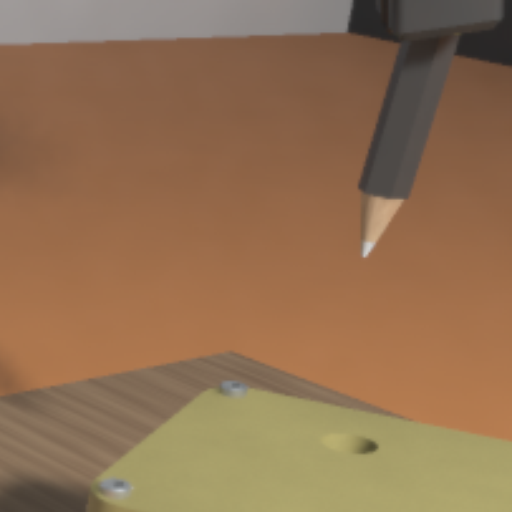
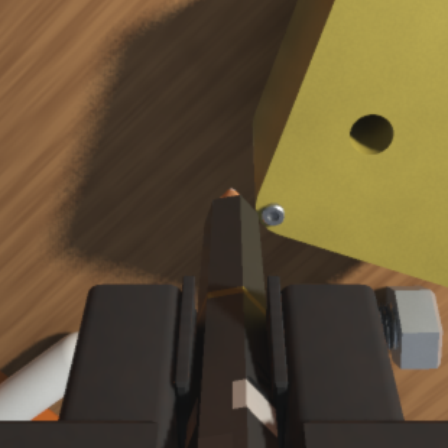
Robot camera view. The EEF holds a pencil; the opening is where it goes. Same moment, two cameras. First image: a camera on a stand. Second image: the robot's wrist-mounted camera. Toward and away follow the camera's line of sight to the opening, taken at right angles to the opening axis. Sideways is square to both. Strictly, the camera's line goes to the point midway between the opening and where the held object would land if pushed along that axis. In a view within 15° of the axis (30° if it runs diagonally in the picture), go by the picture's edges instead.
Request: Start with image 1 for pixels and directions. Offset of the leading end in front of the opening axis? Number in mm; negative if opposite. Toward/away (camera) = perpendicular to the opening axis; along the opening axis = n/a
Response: -34.8
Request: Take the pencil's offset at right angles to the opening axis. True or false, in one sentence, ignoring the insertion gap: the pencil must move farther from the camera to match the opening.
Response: False, it must not move farther from the camera.
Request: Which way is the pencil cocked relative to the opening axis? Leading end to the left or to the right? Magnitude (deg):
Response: 5° left
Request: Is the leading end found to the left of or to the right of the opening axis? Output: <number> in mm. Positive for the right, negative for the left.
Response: -4.8
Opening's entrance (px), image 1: (349, 443)
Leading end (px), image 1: (363, 256)
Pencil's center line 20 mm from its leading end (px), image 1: (392, 162)
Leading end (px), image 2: (231, 190)
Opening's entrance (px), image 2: (371, 134)
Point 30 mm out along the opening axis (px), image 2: (397, 192)
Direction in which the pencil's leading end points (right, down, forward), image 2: [0.00, -0.19, 0.98]
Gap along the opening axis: 29.7 mm
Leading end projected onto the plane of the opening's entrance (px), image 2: (232, 134)
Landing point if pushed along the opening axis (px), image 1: (336, 388)
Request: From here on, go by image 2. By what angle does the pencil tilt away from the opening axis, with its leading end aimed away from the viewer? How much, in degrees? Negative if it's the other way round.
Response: 5
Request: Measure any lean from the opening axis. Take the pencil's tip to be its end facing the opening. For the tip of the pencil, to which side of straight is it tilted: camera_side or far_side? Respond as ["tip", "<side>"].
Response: ["tip", "far_side"]
